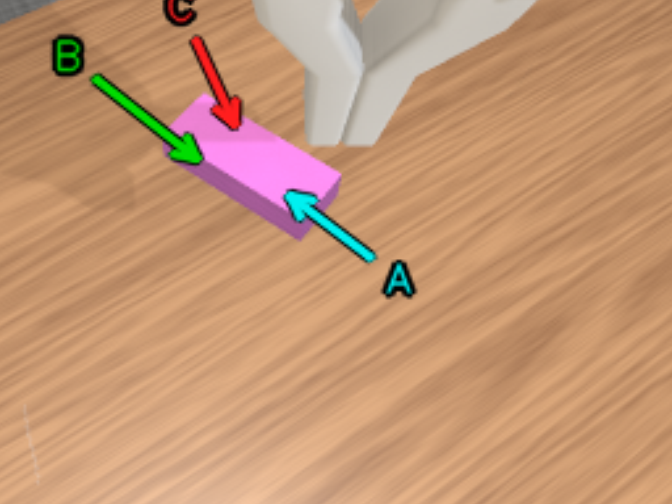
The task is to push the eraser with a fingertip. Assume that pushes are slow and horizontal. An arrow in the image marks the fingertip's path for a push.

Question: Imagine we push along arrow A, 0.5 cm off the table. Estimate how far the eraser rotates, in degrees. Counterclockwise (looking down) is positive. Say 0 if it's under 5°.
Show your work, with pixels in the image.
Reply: The push goes from (370, 257) to (290, 196).
In the image, it goes mostly left.
The center of mass is at (250, 164).
The push's line passes through the center of mass.
Pushing left, through the center of mass, slides it with almost no turn.
Answer: 0
